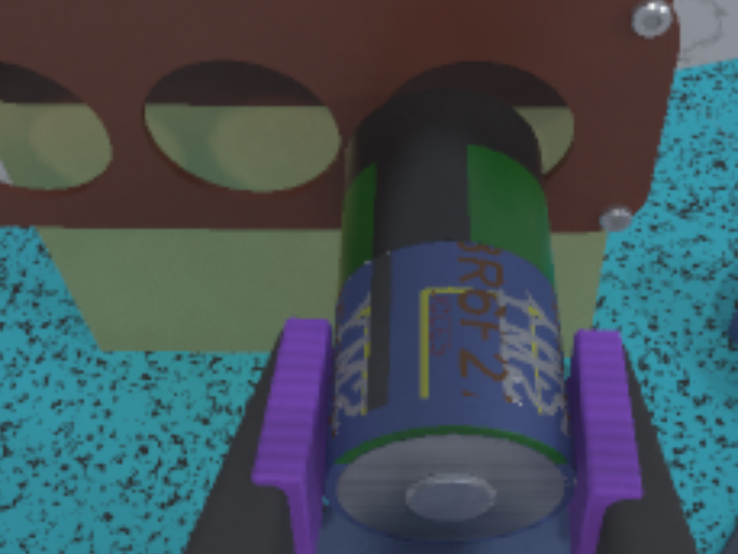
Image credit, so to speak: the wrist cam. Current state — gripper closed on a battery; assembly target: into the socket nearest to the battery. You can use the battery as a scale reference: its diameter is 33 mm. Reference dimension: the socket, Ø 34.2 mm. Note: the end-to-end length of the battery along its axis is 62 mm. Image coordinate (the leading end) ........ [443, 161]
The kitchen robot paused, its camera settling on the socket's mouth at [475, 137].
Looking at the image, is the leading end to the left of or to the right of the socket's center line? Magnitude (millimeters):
Left, 5.3 mm

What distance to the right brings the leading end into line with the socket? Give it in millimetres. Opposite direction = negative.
+5.3

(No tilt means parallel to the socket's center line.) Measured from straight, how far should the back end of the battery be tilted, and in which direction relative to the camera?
2°, away from the camera

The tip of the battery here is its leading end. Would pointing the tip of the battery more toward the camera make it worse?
No

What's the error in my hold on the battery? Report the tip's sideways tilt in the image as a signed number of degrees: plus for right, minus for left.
-3°
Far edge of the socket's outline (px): [472, 202]
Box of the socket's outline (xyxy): [377, 61, 574, 202]
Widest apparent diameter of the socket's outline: 198 px
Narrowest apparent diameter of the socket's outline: 140 px
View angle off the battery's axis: 45°
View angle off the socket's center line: 45°
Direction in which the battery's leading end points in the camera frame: [-0.01, -0.76, 0.65]
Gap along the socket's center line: 5.9 mm
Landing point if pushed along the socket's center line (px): [444, 137]
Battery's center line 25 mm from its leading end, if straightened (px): [438, 279]
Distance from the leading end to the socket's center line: 5.3 mm
